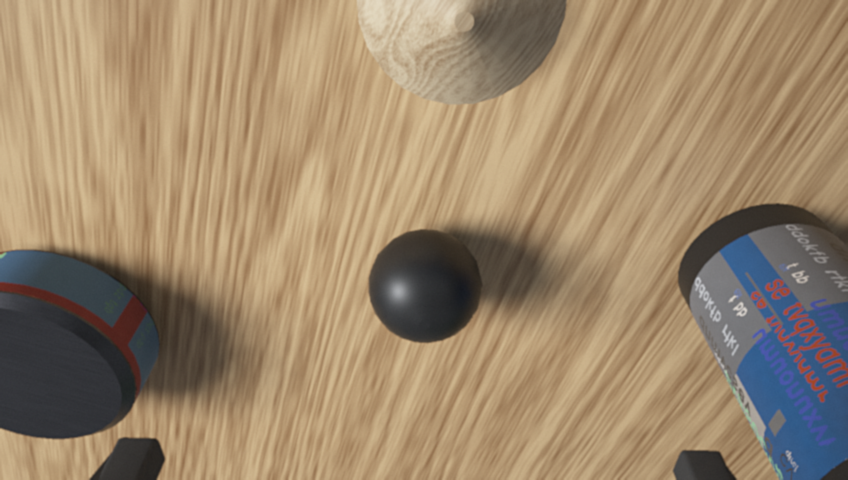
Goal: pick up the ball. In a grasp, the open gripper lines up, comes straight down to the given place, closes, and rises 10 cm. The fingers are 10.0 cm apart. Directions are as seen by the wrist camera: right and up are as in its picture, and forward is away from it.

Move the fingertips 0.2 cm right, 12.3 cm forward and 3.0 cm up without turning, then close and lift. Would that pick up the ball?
Yes
